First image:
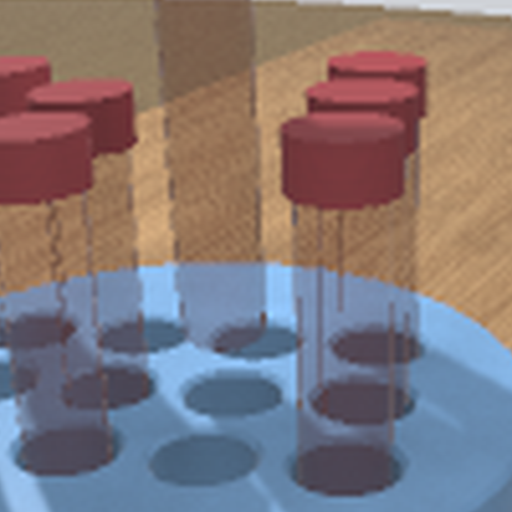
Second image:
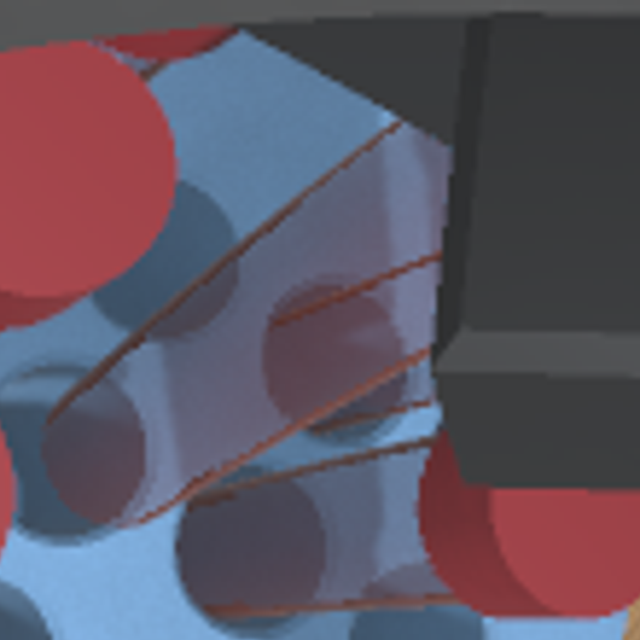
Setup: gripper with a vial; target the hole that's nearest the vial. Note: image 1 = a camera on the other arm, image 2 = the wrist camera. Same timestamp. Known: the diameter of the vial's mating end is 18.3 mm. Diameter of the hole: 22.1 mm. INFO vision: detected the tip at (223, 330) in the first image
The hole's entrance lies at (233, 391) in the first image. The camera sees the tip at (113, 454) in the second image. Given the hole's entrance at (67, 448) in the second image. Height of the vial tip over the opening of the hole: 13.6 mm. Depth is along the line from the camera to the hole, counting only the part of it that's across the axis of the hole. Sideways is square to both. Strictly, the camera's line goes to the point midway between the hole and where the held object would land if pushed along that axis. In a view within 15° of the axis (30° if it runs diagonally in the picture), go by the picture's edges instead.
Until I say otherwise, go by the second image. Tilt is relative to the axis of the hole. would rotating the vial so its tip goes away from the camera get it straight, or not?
yes
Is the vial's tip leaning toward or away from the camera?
It's leaning toward the camera.
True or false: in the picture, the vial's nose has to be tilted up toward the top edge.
True
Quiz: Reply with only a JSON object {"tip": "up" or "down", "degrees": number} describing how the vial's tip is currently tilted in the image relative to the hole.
{"tip": "down", "degrees": 8}
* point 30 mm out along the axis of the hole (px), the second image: (162, 408)
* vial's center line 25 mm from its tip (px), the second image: (211, 380)
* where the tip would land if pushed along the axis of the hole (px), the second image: (73, 469)
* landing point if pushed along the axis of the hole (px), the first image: (226, 387)
